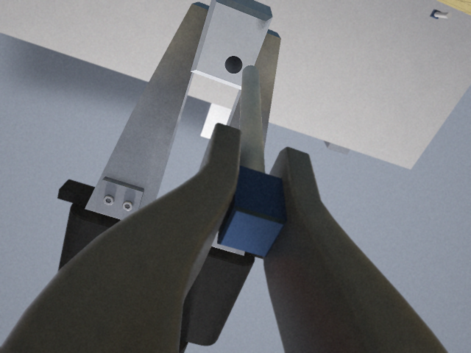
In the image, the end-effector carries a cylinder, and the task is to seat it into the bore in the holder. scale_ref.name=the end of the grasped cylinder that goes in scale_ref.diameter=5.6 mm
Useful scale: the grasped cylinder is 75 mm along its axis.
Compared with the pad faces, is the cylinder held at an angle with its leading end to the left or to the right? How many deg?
left, 2°

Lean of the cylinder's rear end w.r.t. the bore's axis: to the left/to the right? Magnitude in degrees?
right, 1°

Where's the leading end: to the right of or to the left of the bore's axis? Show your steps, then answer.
Leading end at (250, 73), bore at (233, 64)
Gap along the axis ≈ 5.6 mm
Pushed straight in, it lands at (250, 68)
Its miss has a component of 17.5 px to the right
Scale that way ≈ 2.93 px/mm
Offset = 17.5 / 2.93 = 6.0 mm
=> right

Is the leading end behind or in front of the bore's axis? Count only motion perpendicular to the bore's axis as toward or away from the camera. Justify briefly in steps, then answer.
Leading end at (250, 73), bore at (233, 64)
Gap along the axis ≈ 5.6 mm
Pushed straight in, it lands at (250, 68)
Its miss has a component of 2.0 px away from the viewer
Scale that way ≈ 2.95 px/mm
Offset = 2.0 / 2.95 = 0.7 mm
=> behind

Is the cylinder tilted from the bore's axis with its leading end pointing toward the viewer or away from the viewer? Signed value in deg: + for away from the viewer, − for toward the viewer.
-3

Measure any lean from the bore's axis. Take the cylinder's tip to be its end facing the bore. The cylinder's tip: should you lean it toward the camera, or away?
away
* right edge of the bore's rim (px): (242, 65)
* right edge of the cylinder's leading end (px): (259, 74)
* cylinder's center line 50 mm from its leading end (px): (250, 153)
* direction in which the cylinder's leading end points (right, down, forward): [0.03, -0.57, 0.82]
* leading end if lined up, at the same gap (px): (232, 69)
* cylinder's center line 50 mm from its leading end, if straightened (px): (248, 143)
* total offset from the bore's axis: 6.0 mm
